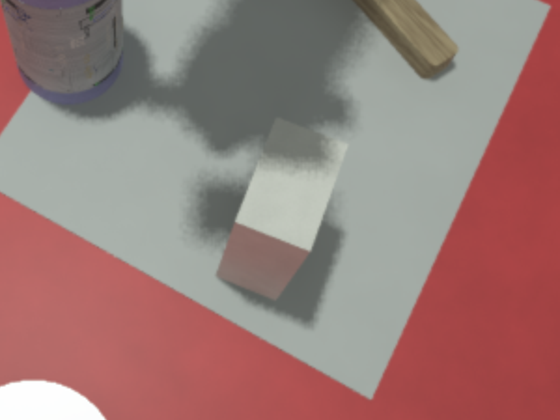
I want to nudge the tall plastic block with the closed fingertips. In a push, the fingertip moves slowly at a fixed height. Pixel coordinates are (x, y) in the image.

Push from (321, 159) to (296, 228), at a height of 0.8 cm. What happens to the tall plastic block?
It slides, and turns clockwise by about 10° (seen from above).
